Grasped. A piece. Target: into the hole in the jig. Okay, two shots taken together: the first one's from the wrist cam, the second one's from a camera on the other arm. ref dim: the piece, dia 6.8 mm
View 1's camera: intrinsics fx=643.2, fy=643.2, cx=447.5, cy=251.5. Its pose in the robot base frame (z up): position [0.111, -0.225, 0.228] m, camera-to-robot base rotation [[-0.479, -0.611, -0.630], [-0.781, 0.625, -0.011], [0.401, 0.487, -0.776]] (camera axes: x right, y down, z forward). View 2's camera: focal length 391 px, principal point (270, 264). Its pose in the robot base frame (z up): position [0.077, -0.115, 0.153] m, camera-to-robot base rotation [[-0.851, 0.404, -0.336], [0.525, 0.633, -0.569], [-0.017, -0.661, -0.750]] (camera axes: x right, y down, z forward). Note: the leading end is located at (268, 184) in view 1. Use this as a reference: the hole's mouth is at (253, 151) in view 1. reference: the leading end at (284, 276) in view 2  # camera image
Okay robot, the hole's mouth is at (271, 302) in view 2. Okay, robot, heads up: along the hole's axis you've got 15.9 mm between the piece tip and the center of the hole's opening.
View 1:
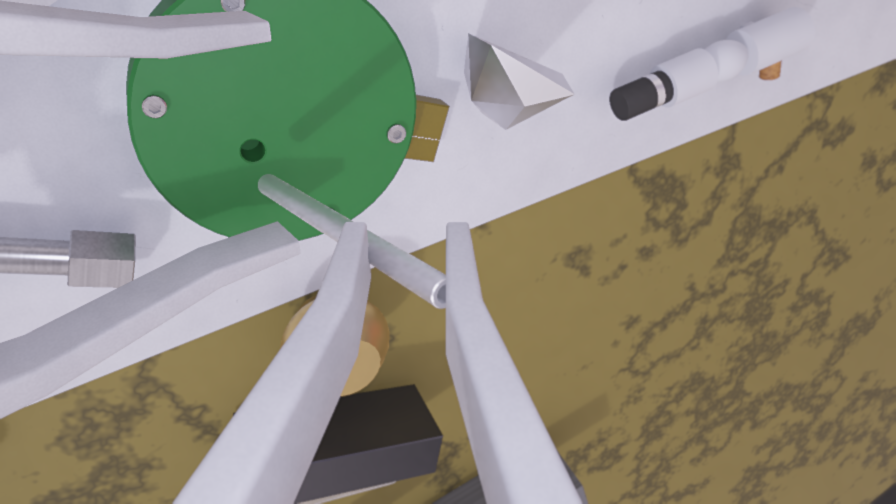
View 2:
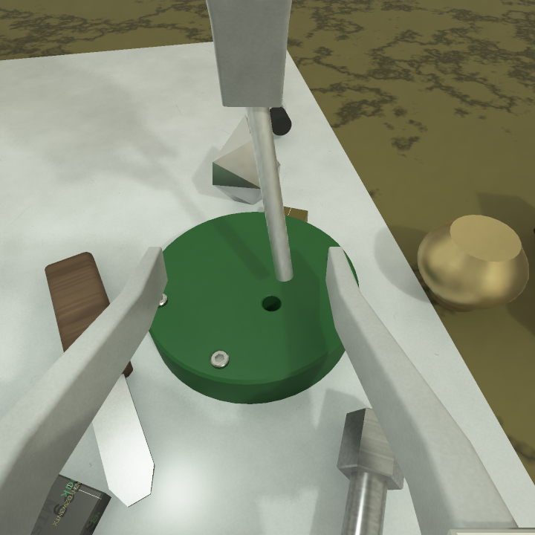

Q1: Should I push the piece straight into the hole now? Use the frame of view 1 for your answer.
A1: No. Tilt the piece's rear end 14.2° to the left and 4.4° further from the camera, pivoting on its leading end. Move the piece 6 mm nearer to the camera. Then guide it straight in.
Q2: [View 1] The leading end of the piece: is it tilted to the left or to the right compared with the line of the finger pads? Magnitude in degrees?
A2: 36.1° left
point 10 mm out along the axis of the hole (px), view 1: (258, 162)
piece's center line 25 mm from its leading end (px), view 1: (300, 204)
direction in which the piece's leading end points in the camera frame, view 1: [-0.59, -0.31, 0.74]
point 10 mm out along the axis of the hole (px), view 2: (271, 288)
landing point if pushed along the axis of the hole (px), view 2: (284, 300)
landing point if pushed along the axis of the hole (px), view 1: (259, 165)
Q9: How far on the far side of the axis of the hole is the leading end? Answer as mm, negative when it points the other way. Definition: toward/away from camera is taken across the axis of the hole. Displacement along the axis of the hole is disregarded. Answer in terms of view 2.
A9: 1
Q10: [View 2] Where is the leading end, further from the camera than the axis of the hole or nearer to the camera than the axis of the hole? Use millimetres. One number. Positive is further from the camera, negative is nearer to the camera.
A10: 1
